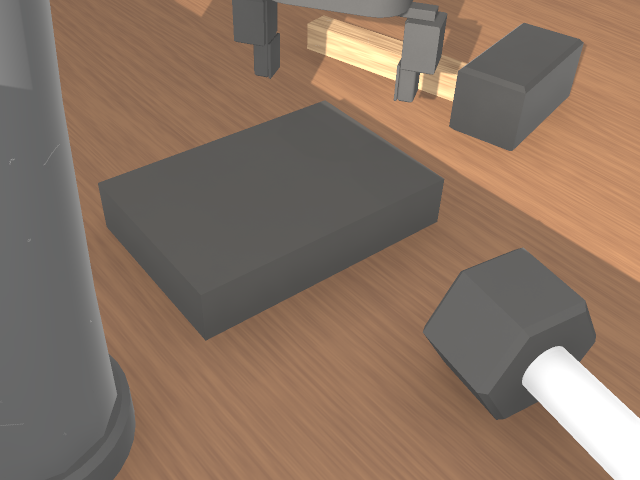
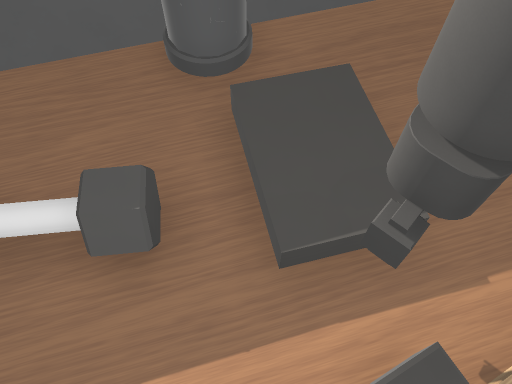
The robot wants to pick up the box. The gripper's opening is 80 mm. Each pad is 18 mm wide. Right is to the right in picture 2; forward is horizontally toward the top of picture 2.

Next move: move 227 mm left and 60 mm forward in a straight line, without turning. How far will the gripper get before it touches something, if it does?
About 148 mm
